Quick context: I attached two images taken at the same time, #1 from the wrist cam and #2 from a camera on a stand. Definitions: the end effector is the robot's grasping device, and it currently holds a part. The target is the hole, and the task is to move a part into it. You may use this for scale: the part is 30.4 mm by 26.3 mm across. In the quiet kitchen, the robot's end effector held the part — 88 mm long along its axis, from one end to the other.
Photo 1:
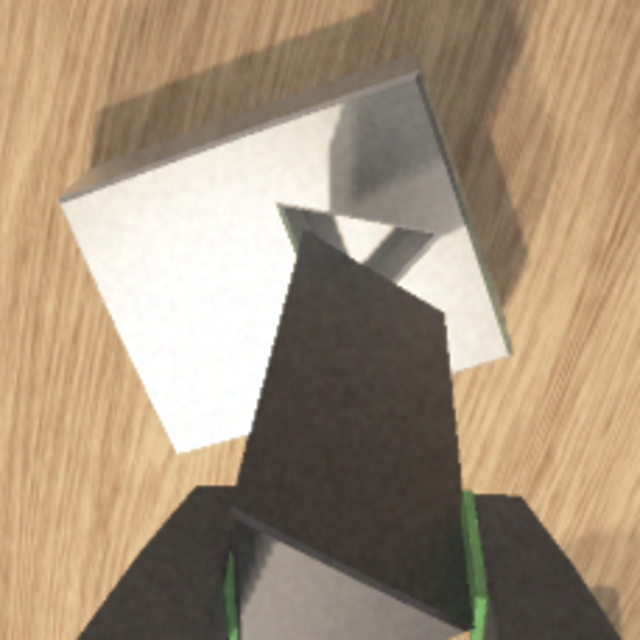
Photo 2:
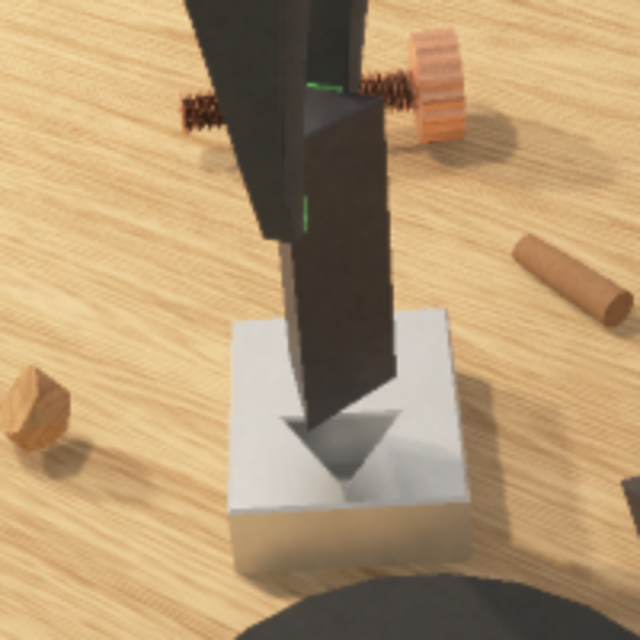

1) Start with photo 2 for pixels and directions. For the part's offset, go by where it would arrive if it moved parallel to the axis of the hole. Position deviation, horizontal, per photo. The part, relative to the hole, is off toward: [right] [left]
Left
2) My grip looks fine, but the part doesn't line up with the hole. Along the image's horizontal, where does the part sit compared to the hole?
To the left of it.
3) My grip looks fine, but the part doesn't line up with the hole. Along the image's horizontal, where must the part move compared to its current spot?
To the right of it.
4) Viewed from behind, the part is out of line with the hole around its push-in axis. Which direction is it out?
Clockwise
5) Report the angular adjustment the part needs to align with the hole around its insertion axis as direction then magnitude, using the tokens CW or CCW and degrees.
CCW 21
